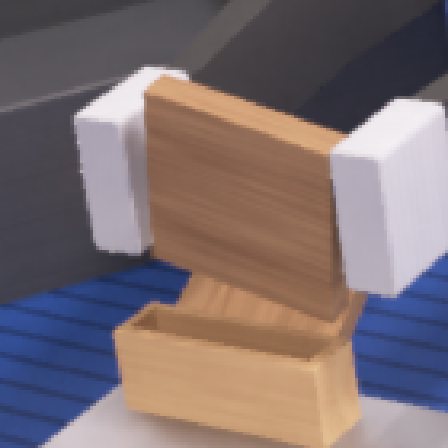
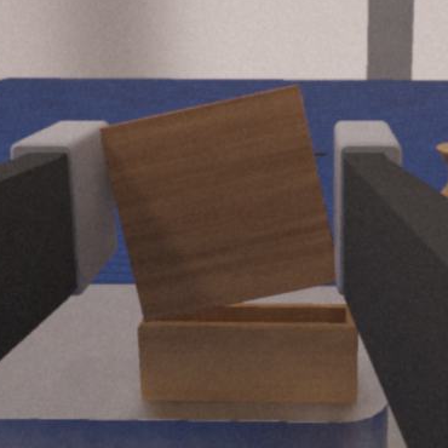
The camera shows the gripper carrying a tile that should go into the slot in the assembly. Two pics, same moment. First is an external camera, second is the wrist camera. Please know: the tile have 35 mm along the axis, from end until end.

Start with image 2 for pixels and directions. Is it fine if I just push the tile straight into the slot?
No. Tilt the tile's top 11.4 degrees right and 9.4 degrees to the near side, pivoting on its leading end. Move the tile 1.2 mm right and 7.3 mm to the far side. Then push it straight in.
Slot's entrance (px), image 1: (230, 333)
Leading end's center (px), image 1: (250, 280)
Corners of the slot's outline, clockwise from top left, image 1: (130, 326), (154, 307), (333, 341), (309, 361)
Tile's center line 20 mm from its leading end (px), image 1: (247, 187)
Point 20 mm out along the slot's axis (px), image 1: (213, 227)
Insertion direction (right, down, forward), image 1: [0.12, 0.92, 0.38]
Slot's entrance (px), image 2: (250, 314)
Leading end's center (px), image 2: (244, 298)
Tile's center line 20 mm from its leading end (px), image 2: (219, 190)
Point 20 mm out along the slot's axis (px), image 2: (248, 214)
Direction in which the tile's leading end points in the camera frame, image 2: [0.21, 0.97, 0.07]
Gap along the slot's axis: 6.4 mm
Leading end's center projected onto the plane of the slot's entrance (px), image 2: (244, 331)
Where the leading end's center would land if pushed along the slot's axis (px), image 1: (255, 314)
